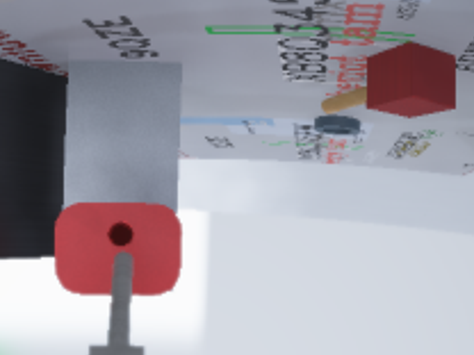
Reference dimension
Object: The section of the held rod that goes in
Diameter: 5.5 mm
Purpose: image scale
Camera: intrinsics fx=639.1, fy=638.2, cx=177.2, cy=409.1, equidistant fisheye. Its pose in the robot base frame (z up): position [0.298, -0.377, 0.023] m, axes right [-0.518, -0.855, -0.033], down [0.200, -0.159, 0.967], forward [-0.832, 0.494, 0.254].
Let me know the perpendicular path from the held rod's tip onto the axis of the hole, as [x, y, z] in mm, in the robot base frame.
[0.6, 0.8, -7.4]

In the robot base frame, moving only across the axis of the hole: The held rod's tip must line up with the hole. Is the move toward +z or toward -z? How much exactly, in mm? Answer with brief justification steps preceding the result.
Move to the right ≈ -0.7 mm, along [-0.59, -0.81, -0.03]
Move toward the bottom of the picture ≈ -7.4 mm, along [-0.02, -0.03, 1.00]
z: -0.7 × -0.03 + -7.4 × 1.0 = -7.4 mm
Answer: -z, 7.4 mm

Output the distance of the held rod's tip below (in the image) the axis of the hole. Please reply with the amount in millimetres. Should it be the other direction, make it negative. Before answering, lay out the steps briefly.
Tip at (123, 260), hole at (120, 234)
Gap along the axis ≈ 8.8 mm
Pushed straight in, it lands at (123, 259)
Its miss has a component of 25.4 px toward the bottom of the picture
Scale that way ≈ 3.42 px/mm
Offset = 25.4 / 3.42 = 7.4 mm
Answer: 7.4

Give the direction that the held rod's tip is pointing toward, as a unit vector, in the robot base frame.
[-0.71, 0.49, -0.51]

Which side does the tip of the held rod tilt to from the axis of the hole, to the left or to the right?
Right

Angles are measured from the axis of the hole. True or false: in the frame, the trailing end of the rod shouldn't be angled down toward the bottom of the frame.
True

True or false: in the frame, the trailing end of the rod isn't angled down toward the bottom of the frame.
False

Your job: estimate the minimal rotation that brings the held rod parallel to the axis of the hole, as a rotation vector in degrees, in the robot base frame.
[18, 25, -1]

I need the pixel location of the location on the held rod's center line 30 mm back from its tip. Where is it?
(119, 326)

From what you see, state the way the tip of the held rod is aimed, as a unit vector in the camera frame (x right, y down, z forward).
[-0.03, -0.72, 0.70]

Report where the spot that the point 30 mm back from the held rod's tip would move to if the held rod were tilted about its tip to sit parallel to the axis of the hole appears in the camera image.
(123, 263)
